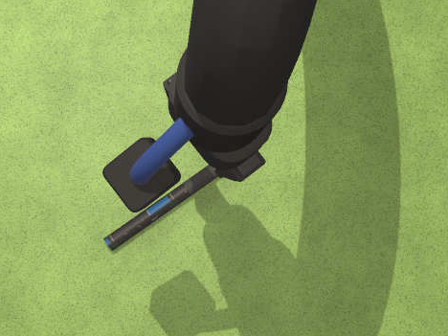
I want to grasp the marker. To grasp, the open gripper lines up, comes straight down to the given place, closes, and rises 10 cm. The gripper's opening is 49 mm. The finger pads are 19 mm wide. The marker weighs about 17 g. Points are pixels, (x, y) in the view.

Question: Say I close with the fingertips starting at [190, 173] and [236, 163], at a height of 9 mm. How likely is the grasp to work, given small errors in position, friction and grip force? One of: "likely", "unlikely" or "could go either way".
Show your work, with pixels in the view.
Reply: Way in: a finger hits the marker at [192, 181].
Answer: unlikely
